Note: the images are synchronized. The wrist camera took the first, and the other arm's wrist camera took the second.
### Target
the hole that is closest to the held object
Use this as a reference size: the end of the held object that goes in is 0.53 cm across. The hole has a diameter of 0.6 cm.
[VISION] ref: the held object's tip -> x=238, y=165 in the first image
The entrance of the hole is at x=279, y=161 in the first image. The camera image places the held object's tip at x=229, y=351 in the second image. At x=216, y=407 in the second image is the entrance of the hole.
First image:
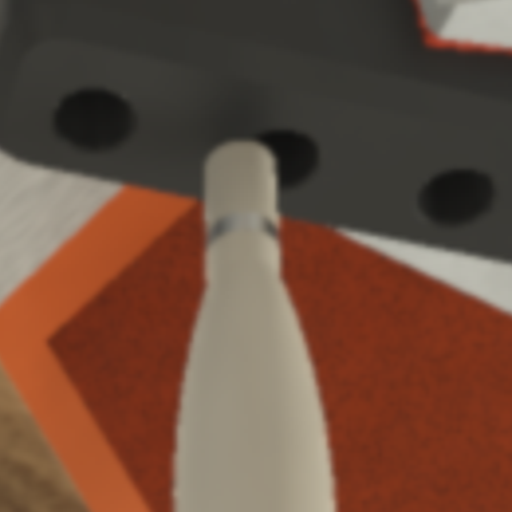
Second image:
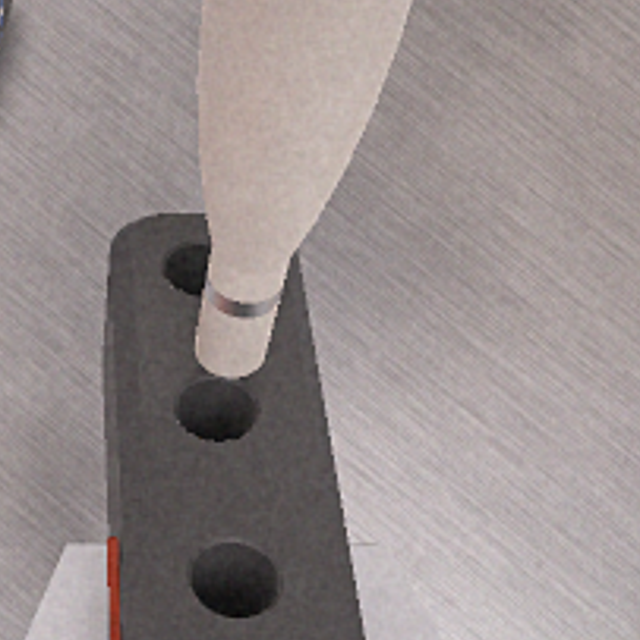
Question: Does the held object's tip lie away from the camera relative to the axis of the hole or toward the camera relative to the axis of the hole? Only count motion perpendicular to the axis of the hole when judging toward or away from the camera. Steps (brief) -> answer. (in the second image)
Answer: The second image: leading end at x=229, y=351, hole at x=216, y=407
The first image: leading end at x=238, y=165, hole at x=279, y=161
Let g be the gap along the axis, d the offset away from the second image's camera, and s the offset to the right in the second image
s ≈ 0.1 mm
In the second image it looks 4.3 mm out along the axis: 0.64 g + 0.76 d = 4.3
In the first image it looks 0.1 mm out along the axis: 0.73 g - 0.39 d - 0.56 s = 0.1
Solving: g = 2.2 mm, d = 3.8 mm
=> Away
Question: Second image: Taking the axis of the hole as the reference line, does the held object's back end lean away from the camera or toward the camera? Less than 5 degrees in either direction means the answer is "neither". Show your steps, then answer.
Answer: If it were straight, the held object would be seen about 43° from end-on
It's seen about 41° from end-on
Its back end leans 43 - 41 = 2° toward the camera, so its leading end points away from the camera
=> neither
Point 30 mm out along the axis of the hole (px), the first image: x=282, y=495
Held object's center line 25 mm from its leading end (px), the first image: x=250, y=446
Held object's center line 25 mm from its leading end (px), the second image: x=289, y=73
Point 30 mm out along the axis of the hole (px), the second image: x=284, y=60
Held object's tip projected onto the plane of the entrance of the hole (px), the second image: x=225, y=371
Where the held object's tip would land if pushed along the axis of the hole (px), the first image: x=238, y=142
